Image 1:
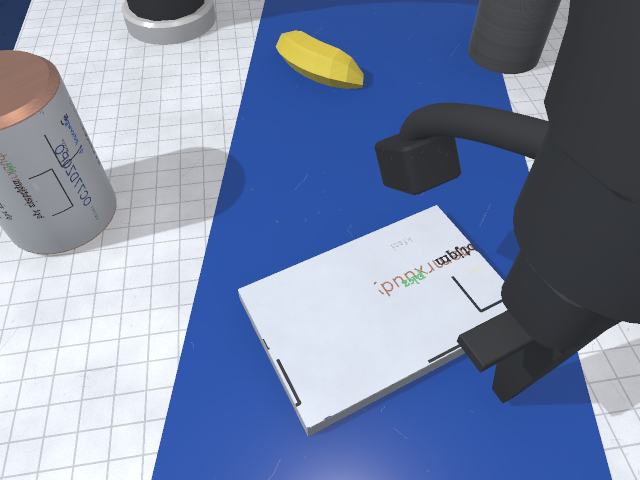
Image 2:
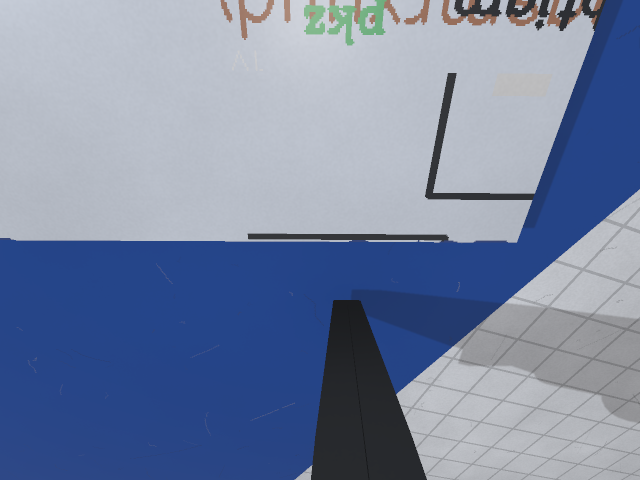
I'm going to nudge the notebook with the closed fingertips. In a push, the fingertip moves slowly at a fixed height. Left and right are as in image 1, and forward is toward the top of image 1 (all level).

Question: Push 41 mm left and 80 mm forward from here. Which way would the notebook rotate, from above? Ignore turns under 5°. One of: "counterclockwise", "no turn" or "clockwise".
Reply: counterclockwise
